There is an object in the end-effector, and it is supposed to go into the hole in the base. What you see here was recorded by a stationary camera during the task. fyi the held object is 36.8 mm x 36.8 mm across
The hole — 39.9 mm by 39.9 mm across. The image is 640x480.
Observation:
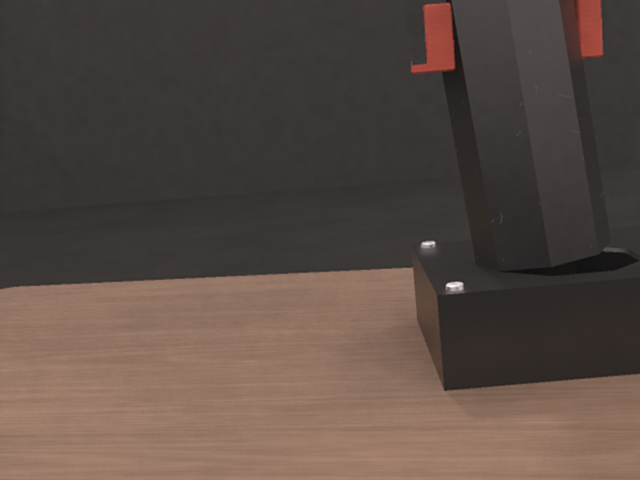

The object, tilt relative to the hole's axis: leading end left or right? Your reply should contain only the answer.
Right
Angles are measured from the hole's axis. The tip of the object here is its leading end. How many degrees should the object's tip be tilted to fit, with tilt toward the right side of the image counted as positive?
-6°
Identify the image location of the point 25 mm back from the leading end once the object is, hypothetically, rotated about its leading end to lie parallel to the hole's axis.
[538, 169]
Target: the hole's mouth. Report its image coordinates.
[565, 259]
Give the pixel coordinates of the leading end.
[543, 253]
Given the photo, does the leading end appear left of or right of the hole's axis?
Left
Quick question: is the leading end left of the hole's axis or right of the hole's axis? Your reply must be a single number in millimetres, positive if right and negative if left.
-6.3
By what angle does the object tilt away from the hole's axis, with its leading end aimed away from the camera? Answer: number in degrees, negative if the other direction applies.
+1
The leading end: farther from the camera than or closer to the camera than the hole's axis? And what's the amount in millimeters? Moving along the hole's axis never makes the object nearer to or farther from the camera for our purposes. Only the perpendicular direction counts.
0.5 mm farther
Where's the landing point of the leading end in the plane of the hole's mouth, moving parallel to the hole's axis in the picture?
[543, 260]
